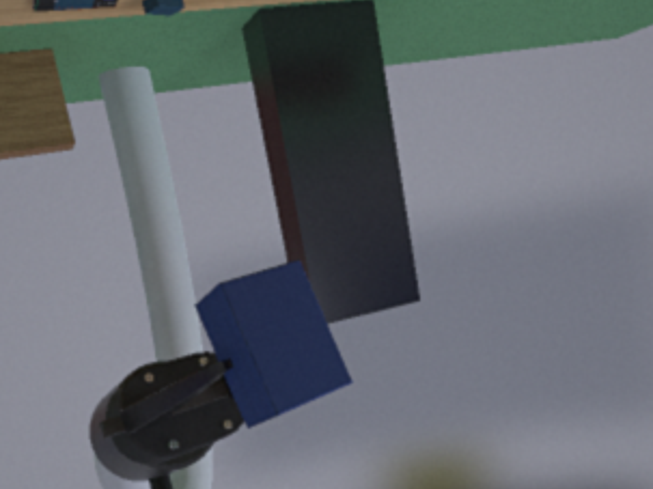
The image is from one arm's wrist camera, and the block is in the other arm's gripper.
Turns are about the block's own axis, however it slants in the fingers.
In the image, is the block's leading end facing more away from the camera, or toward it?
toward

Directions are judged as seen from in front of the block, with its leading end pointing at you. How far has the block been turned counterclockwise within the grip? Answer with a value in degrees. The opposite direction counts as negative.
3
